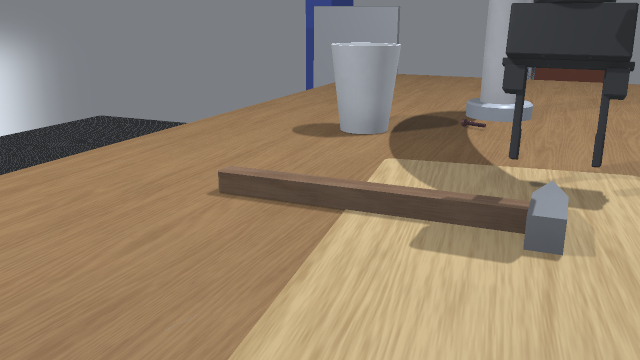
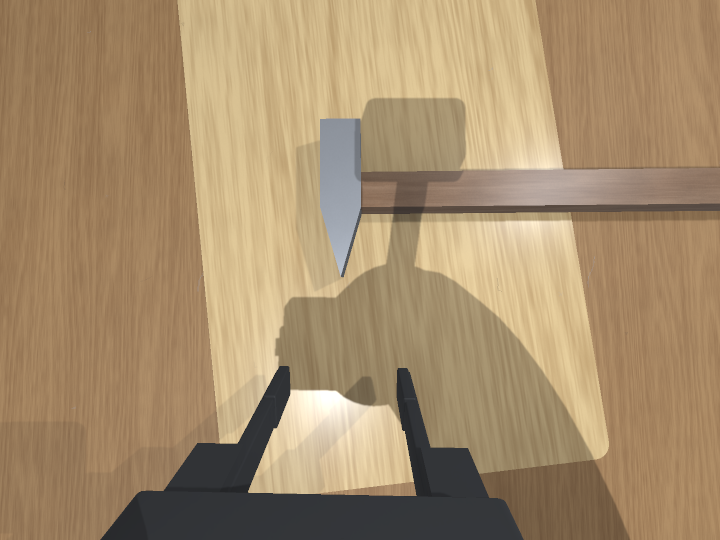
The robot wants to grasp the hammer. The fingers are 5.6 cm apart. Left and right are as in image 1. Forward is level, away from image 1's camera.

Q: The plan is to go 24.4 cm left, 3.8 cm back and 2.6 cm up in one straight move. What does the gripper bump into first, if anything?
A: Nothing
